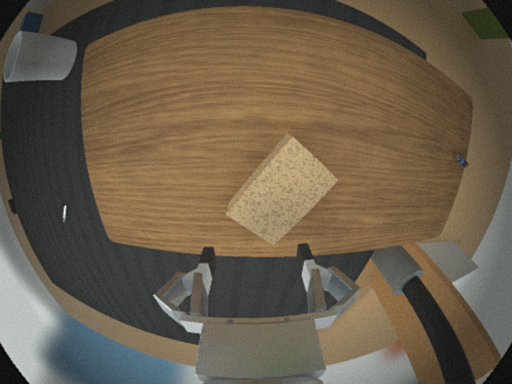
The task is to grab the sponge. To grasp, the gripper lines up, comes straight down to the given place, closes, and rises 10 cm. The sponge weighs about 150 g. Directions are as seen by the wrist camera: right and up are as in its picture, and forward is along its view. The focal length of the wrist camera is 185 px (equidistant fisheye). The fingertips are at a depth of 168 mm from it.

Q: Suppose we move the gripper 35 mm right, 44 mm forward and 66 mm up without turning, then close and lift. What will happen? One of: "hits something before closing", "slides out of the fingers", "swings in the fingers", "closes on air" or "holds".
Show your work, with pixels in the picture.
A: Open fingertips: (252, 187) and (317, 185)
Their height above the table: -6 mm
Way in: a finger hits the sponge at (251, 190).
Answer: hits something before closing

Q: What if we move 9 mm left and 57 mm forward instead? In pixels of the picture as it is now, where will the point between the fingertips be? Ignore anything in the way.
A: (249, 239)

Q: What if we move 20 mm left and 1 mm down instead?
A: (235, 255)
